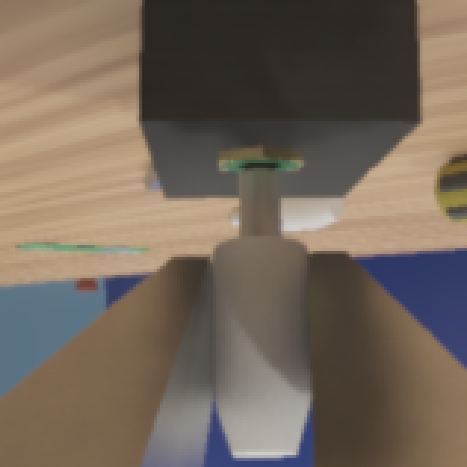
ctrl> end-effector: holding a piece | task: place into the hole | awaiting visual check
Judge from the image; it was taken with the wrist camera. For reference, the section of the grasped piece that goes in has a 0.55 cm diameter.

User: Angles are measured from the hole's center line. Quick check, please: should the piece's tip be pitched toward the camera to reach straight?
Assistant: Yes

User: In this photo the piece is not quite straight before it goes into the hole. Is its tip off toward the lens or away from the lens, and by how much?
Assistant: Away from the lens, 12°
